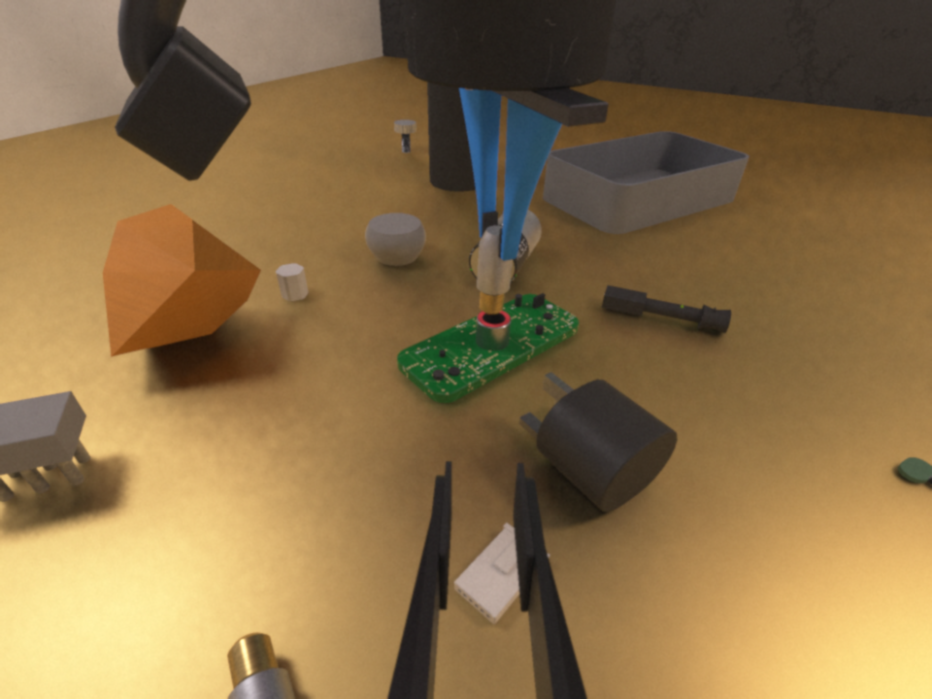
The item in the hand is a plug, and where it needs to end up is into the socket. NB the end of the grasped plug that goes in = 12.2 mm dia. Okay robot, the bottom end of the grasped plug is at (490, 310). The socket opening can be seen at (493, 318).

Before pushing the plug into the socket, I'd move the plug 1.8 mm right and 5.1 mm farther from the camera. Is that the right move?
Yes. It's already straight, so go ahead.
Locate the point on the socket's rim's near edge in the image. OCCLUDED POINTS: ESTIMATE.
(493, 324)
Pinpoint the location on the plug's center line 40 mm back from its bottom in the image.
(497, 237)
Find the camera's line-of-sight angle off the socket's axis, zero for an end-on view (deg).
56.2°
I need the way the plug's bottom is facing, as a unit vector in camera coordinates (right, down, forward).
[-0.05, 0.79, 0.61]
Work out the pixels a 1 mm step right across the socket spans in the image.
1.9
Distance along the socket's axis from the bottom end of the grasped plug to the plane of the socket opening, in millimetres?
8.1 mm
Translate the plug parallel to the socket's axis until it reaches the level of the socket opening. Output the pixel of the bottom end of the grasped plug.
(490, 323)
